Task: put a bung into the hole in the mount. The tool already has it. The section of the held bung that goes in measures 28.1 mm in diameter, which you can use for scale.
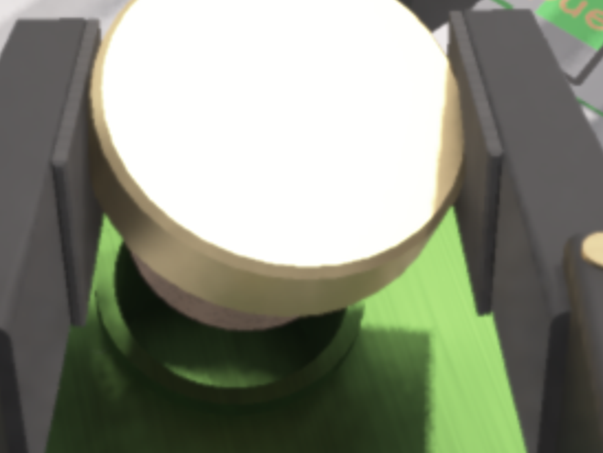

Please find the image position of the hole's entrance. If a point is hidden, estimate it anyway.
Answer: (232,278)
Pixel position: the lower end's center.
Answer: (237,227)
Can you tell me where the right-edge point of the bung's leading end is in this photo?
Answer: (343,249)
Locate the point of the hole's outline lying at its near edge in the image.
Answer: (215,385)
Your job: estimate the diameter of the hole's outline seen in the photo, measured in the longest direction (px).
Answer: 236 px
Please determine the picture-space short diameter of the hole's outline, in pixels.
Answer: 205 px
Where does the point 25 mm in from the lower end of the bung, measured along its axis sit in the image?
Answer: (282,114)
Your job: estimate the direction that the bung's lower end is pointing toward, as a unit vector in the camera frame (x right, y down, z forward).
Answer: [-0.23, 0.53, 0.82]
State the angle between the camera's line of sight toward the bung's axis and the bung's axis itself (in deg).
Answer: 30°
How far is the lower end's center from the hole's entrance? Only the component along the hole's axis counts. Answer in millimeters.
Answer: 9.3 mm
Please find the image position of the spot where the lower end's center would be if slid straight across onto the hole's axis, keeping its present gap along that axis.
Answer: (239,238)
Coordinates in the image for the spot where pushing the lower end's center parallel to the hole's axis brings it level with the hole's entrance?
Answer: (231,267)
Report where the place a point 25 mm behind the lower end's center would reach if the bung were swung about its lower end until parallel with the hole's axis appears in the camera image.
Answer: (258,98)
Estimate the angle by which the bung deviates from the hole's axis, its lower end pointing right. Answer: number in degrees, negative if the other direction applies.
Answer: -6
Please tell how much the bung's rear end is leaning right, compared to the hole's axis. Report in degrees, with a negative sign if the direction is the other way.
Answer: 6
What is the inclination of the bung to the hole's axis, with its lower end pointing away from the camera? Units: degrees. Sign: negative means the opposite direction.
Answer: 3
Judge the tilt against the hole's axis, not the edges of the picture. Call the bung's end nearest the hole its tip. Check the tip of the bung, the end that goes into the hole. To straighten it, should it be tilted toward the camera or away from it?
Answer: Toward the camera
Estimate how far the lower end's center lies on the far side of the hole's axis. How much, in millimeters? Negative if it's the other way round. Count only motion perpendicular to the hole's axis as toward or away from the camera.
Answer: 1.5
